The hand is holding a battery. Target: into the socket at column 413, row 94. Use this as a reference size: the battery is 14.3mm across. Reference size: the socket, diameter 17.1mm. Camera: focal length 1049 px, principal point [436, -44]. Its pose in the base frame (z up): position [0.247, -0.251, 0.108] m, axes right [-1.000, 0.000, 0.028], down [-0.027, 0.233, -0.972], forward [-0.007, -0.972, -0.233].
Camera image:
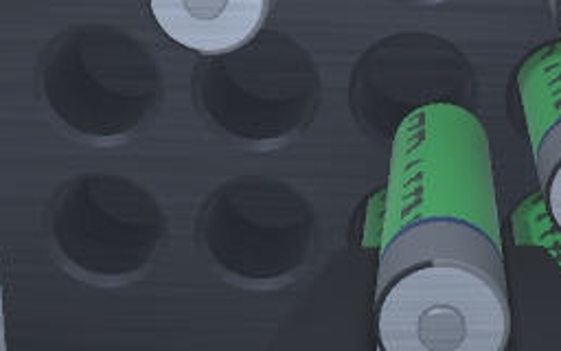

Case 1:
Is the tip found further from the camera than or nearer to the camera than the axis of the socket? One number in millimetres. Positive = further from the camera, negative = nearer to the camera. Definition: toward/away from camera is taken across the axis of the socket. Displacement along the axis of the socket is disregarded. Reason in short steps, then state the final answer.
Tip at [440, 148], socket at [413, 94]
Gap along the axis ≈ 1.9 mm
Pushed straight in, it lands at [440, 143]
Its miss has a component of 48.2 px further from the camera
Scale that way ≈ 6.22 px/mm
Offset = 48.2 / 6.22 = 7.7 mm
Answer: 7.7

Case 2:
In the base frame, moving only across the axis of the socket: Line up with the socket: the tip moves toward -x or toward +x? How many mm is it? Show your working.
Move to the right ≈ -4.3 mm, along [-1.00, 0.00, 0.01]
Move further from the camera ≈ -7.8 mm, along [-0.01, 0.00, -1.00]
x: -4.3 × -1.0 + -7.8 × -0.01 = 4.4 mm
Answer: +x, 4.4 mm

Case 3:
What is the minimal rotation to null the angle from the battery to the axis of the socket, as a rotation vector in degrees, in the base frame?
[-3, 0, 0]

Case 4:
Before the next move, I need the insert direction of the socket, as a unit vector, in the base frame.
[0.00, -1.00, 0.00]

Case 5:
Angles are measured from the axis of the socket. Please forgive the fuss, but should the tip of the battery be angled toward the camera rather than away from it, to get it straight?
Yes

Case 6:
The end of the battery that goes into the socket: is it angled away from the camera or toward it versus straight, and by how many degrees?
Away from the camera, 3°

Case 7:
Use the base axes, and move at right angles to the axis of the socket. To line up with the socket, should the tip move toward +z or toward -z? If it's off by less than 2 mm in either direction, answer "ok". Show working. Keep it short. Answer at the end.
Move to the right ≈ -4.3 mm, along [-1.00, 0.00, 0.01]
Move further from the camera ≈ -7.8 mm, along [-0.01, 0.00, -1.00]
z: -4.3 × 0.01 + -7.8 × -1.0 = 7.8 mm
Answer: +z
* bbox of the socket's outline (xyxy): [356, 40, 469, 147]
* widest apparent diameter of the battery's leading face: 95 px
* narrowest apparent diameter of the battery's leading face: 90 px
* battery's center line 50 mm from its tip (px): [441, 325]
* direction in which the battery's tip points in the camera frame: [0.00, -0.18, 0.98]
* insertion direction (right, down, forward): [0.00, -0.23, 0.97]
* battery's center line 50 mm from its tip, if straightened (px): [442, 347]
